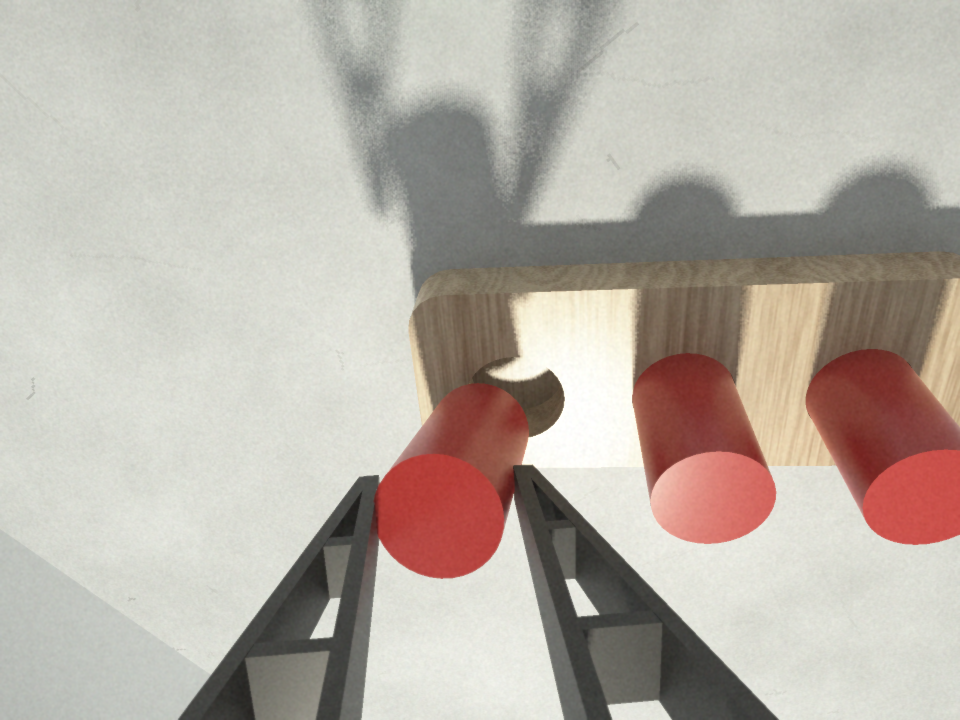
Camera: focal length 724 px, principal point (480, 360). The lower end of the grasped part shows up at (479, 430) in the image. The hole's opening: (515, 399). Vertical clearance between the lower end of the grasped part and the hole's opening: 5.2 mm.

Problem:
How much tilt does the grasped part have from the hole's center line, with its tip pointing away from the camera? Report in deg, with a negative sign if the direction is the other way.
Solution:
17.9

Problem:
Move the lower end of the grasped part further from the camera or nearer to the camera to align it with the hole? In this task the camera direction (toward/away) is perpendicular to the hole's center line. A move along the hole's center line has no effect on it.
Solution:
Nearer

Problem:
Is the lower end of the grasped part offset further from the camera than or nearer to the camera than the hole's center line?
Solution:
Further

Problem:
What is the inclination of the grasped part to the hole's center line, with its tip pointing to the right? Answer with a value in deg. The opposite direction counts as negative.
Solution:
5.7

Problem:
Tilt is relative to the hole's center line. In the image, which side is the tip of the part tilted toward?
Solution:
Right

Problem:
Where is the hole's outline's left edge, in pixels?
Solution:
(466, 394)

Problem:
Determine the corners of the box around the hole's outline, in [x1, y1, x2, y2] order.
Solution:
[466, 357, 564, 438]

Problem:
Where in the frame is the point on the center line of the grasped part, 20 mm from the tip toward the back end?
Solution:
(464, 461)

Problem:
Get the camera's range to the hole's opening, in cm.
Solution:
16.8 cm

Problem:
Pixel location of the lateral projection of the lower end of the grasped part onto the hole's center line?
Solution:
(514, 412)

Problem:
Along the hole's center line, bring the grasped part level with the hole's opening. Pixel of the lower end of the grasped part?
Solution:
(481, 417)
